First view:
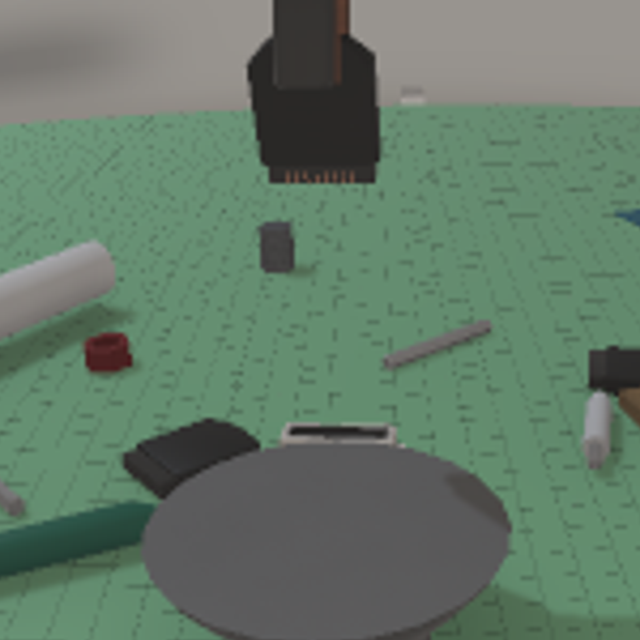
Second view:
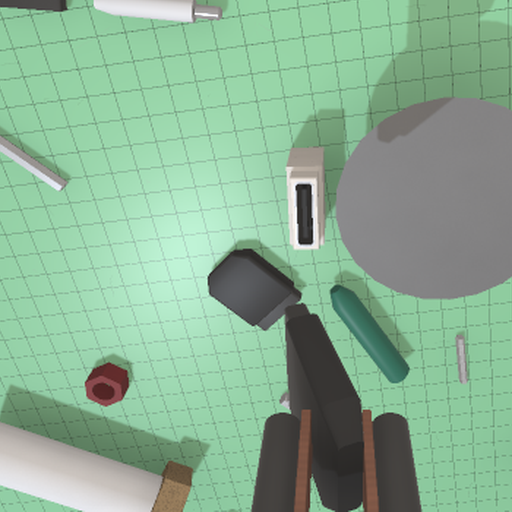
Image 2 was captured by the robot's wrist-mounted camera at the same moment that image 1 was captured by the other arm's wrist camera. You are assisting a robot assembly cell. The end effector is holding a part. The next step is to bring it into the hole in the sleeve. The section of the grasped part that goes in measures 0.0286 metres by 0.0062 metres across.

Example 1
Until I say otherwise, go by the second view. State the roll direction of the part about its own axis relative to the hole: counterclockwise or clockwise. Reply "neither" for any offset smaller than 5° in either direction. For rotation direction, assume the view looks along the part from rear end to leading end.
neither
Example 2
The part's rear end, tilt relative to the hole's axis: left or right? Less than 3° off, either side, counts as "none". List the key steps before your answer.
Leading end at (296, 346)
30 mm back along its center line: (332, 433)
If it were straight, that would be at (286, 439)
The difference has a component of 44.9 px right
At about 4.39 px/mm, that's 44.9 / 4.39 = 10.2 mm
Its rear end leans asin(10.2 / 30) = 20° that way, so its leading end points left
=> Right
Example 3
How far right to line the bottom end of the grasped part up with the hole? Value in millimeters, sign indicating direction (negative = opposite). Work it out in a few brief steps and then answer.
Leading end at (296, 346), hole at (304, 214)
Gap along the axis ≈ 77.1 mm
Pushed straight in, it lands at (310, 217)
Its miss has a component of 5.7 px right
Scale that way ≈ 2.38 px/mm
Offset = 5.7 / 2.38 = 2.4 mm
=> -2.4
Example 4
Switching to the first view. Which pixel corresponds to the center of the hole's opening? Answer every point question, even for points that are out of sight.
(338, 432)
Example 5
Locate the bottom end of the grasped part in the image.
(323, 178)
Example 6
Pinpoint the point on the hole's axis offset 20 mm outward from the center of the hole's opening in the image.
(335, 370)
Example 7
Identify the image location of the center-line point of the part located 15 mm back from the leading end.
(318, 130)
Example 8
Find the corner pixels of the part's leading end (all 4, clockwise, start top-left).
(273, 172), (377, 171), (375, 184), (268, 184)
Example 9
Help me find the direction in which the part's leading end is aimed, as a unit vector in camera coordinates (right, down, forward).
[0.01, 0.69, 0.72]
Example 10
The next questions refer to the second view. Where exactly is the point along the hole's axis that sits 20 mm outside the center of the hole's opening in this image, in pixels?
(301, 239)
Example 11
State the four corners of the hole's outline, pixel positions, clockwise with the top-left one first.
(295, 183), (311, 183), (313, 245), (298, 245)
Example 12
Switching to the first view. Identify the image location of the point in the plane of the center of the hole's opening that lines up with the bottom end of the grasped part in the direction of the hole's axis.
(333, 435)
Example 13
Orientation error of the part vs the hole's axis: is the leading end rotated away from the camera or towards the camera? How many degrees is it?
20° away
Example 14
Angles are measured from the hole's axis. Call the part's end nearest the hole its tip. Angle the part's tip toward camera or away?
toward
